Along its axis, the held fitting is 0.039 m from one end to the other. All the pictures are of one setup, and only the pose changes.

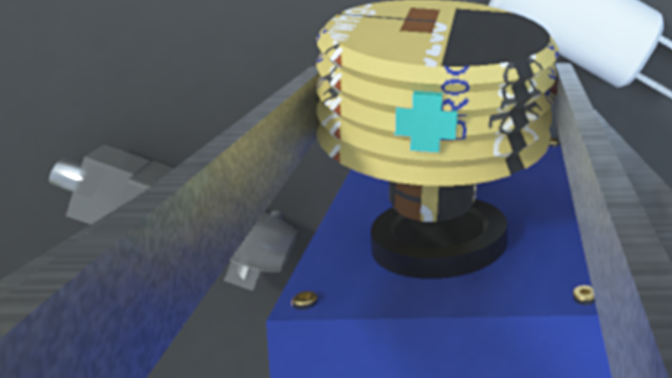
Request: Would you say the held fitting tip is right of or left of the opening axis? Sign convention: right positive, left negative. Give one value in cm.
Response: -0.2

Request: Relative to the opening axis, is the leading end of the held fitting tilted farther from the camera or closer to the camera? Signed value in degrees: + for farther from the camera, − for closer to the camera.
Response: 7

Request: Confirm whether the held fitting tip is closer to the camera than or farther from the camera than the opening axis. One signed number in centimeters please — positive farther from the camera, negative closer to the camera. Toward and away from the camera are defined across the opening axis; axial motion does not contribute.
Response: 0.1

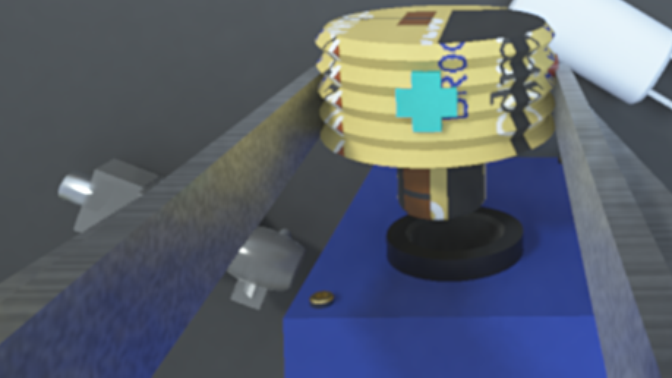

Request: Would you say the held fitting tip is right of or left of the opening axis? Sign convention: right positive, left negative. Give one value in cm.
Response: -0.3

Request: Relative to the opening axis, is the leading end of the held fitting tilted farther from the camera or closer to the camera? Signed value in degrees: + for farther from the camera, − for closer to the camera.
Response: 4

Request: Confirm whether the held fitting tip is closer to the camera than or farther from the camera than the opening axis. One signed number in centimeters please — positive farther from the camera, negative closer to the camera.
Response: 0.0

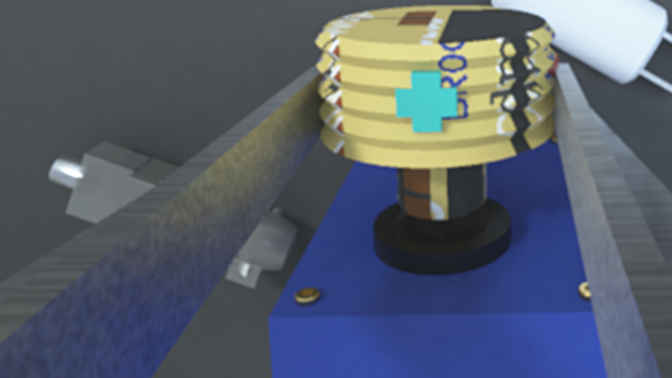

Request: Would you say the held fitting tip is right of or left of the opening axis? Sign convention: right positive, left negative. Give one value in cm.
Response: 0.0

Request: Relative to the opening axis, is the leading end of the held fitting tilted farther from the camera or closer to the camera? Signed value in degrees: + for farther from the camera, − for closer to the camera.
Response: 0

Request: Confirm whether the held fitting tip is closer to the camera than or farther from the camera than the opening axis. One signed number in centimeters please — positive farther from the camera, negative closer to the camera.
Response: 0.0
